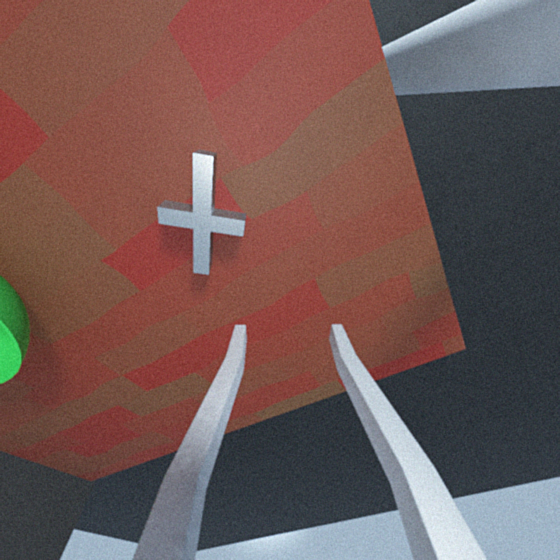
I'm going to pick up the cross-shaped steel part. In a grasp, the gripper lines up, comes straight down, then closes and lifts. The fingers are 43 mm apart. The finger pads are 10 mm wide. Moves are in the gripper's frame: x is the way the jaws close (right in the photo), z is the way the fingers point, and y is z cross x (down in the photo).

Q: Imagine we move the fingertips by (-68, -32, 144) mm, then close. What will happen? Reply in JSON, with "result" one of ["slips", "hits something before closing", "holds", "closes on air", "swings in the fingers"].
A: {"result": "holds"}

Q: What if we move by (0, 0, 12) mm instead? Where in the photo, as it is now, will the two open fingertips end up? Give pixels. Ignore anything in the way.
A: (247, 316) and (326, 315)

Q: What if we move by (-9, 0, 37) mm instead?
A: (235, 288) and (303, 288)

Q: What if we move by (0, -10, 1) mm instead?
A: (245, 317) and (332, 316)

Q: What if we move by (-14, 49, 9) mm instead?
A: (229, 377) and (296, 376)
